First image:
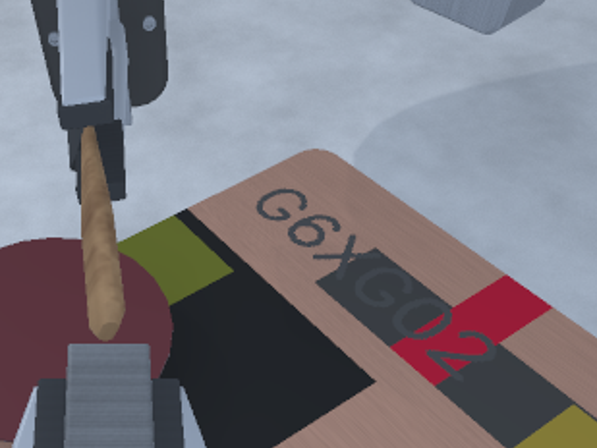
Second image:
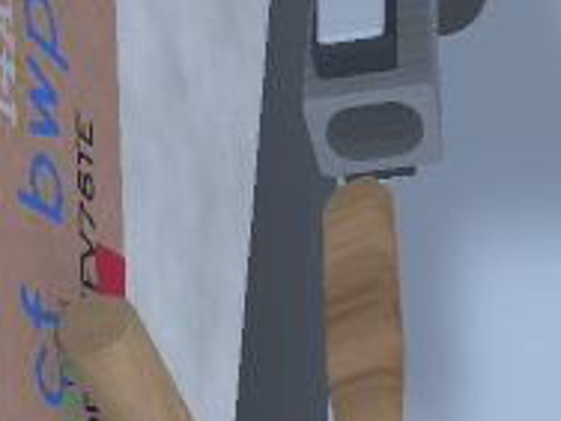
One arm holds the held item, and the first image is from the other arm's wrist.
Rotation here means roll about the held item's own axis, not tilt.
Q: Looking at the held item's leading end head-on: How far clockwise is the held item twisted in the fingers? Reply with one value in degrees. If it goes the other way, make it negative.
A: 27

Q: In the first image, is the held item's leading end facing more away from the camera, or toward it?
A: toward

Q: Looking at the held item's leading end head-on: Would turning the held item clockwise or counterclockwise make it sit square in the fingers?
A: counterclockwise
